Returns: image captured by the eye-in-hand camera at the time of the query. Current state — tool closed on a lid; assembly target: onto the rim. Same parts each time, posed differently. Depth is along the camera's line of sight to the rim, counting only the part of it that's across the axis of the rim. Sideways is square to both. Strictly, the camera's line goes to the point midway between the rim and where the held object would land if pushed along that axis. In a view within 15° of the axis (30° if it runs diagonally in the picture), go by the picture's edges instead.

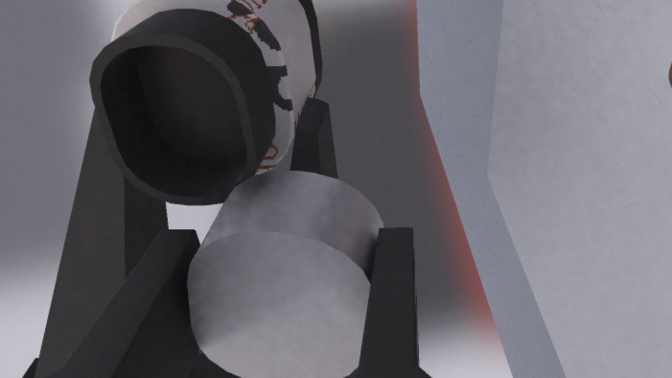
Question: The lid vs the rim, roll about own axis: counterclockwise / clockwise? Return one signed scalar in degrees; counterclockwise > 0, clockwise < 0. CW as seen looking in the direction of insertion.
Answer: -10

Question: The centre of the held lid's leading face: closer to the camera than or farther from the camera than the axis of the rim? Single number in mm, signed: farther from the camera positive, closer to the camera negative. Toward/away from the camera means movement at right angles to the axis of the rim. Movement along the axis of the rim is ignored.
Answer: 12

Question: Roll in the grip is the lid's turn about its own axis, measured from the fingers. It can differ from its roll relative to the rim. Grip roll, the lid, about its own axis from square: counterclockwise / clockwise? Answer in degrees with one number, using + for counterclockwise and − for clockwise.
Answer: -10

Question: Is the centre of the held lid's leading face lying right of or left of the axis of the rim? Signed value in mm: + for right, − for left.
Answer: 30

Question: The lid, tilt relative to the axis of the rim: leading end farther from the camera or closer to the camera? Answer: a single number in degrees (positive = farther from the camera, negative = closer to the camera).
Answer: -3
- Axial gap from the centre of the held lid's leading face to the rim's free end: 2 mm

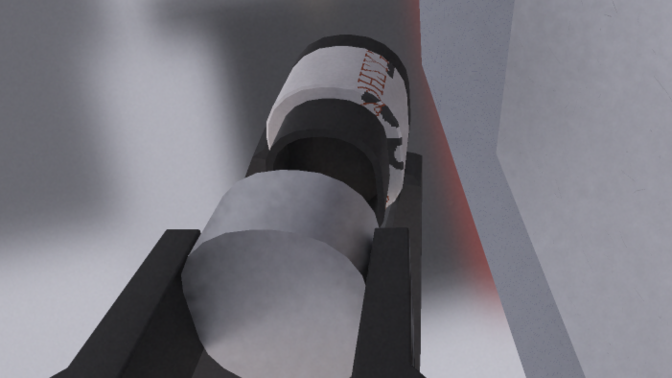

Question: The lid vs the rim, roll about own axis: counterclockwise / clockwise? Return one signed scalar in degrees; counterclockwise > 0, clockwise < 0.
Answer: 0

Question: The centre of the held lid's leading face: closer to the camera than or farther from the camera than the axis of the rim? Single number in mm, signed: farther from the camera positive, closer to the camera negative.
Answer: -3

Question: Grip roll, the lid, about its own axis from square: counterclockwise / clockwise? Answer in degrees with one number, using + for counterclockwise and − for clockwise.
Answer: 0

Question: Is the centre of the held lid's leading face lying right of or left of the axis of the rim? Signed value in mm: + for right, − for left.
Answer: -1

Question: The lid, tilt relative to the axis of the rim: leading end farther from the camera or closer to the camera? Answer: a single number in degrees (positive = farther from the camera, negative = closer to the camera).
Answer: 1
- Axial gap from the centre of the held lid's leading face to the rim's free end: 21 mm

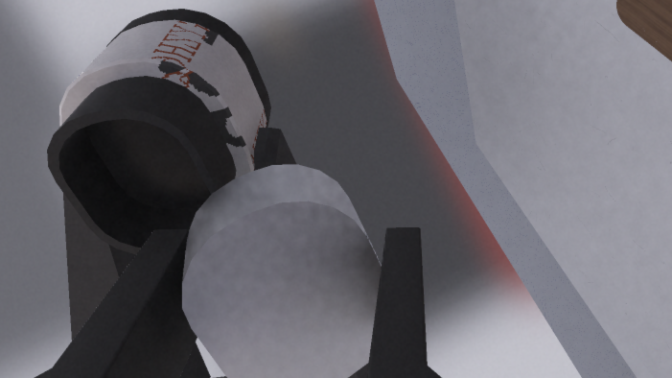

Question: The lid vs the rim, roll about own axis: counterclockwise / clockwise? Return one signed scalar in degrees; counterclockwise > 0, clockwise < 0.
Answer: 5

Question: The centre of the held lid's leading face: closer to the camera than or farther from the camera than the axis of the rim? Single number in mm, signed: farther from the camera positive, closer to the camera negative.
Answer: 1

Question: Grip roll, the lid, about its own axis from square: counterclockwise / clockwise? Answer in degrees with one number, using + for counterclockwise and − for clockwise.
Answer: 19

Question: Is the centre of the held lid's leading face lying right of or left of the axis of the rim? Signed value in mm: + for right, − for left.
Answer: 29

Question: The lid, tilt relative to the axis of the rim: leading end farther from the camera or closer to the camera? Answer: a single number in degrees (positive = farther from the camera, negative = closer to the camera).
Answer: 15
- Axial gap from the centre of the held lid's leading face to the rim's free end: 9 mm

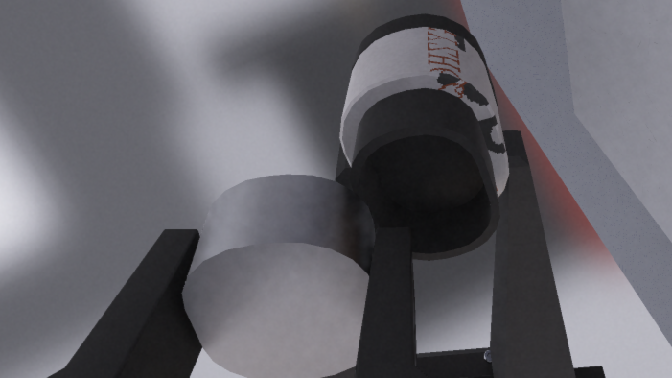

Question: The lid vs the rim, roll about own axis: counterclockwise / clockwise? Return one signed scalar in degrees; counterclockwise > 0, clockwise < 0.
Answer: -16

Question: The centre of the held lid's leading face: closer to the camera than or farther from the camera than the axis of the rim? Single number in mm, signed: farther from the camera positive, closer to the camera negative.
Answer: 12

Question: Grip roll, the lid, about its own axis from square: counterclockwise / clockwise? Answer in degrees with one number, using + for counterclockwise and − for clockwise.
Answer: 0

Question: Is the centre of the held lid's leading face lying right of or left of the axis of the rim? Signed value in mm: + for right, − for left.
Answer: -24

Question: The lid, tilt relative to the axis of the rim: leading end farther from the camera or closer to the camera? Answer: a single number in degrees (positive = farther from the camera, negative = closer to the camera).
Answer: -2
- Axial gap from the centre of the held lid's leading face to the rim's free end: 4 mm

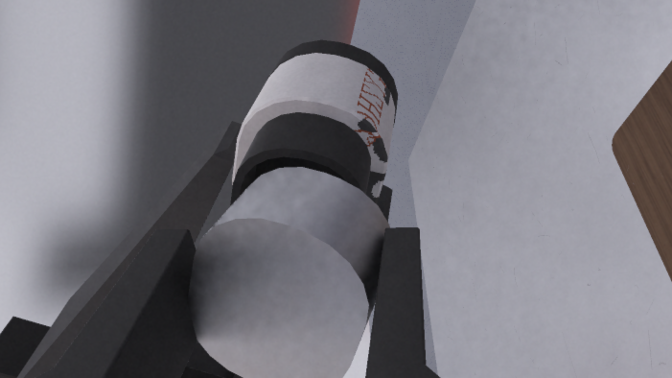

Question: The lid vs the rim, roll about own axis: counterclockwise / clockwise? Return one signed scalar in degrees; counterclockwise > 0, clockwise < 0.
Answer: -2

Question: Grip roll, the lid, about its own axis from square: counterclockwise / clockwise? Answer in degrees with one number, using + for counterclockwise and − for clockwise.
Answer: -19

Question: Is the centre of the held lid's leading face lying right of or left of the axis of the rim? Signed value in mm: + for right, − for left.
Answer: 5

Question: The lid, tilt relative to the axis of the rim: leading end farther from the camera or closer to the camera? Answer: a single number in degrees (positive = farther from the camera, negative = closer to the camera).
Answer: 2
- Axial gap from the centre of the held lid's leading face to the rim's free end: 8 mm

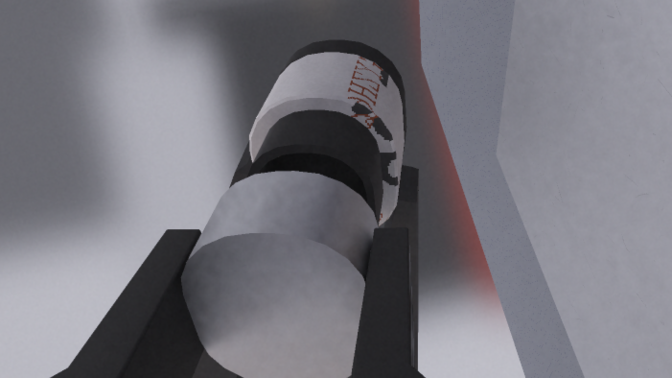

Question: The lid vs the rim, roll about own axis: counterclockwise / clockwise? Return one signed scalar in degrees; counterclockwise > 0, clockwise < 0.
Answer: 0

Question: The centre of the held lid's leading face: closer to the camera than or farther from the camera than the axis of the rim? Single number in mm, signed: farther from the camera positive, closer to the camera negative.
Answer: 0

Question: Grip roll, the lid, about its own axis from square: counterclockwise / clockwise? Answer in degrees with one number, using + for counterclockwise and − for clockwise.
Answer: 0

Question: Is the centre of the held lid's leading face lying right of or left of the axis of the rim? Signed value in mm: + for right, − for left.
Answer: 0

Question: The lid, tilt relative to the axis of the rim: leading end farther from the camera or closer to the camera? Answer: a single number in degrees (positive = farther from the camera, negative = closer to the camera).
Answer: 0
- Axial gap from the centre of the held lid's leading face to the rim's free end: 11 mm

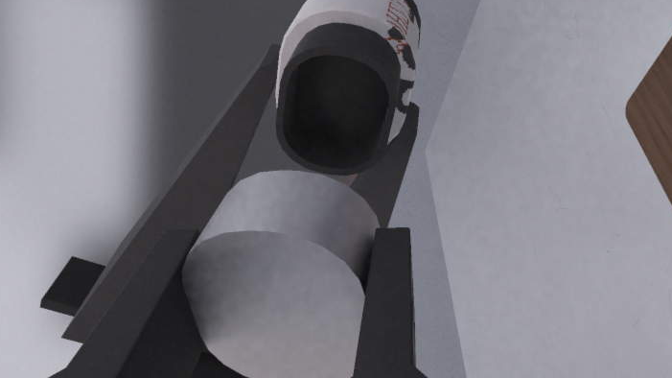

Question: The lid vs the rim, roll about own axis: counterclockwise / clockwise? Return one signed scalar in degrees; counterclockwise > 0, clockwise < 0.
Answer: 14

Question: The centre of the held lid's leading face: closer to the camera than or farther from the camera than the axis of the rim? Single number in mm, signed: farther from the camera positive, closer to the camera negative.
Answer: 12

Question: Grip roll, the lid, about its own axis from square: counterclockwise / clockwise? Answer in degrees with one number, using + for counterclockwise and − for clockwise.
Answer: 0
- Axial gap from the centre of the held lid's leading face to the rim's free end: 29 mm
